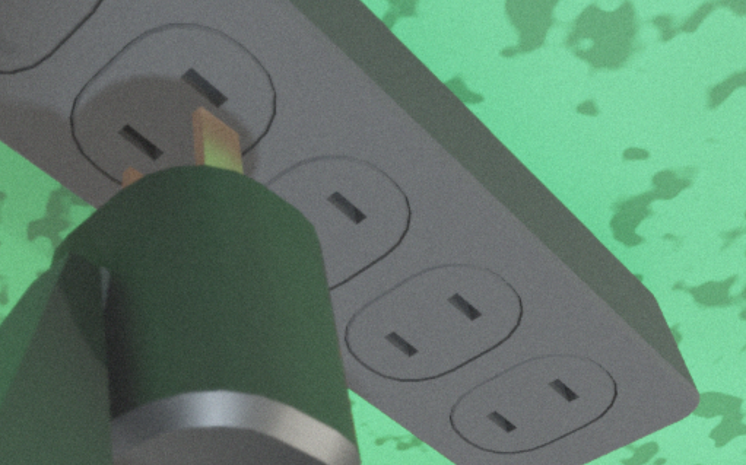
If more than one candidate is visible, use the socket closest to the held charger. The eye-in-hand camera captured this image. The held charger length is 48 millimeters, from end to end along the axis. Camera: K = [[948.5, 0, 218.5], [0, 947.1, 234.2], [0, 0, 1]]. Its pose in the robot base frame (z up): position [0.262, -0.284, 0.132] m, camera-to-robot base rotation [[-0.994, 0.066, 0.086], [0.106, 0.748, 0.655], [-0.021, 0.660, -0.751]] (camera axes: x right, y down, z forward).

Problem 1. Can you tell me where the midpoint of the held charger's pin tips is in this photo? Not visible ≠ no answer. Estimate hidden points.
(179, 151)
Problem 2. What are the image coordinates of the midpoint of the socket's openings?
(172, 116)
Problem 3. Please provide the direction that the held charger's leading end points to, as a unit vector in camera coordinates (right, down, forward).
[-0.06, -0.72, 0.69]
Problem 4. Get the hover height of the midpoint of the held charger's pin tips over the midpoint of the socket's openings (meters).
0.012 m
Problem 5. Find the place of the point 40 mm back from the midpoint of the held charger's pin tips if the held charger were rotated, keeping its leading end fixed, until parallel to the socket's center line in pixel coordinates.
(156, 409)
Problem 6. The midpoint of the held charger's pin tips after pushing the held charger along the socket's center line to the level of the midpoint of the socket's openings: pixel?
(184, 97)
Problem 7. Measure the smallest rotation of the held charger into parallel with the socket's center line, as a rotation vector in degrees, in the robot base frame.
[5, 4, 0]
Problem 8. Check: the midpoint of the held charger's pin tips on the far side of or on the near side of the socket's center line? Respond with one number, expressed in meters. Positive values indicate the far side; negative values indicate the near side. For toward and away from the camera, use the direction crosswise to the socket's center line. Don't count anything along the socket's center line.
-0.003
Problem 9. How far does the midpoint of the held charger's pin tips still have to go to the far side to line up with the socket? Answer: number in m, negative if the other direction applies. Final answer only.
0.003
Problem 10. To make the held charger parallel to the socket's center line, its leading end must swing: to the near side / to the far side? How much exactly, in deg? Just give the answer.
Far side, 4.3°
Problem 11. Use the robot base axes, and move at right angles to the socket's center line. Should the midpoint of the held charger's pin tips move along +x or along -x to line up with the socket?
+x
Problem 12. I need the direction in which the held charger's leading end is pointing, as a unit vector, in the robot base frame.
[0.07, -0.09, -0.99]
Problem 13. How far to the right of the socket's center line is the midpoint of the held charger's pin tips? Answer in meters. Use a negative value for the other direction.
0.001
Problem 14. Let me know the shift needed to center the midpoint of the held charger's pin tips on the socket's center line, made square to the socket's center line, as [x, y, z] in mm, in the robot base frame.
[2.0, 2.9, 0.0]
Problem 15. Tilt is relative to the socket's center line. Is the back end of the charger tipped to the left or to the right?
right
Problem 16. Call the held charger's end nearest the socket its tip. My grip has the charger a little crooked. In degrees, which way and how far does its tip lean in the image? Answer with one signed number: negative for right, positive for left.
5.3°
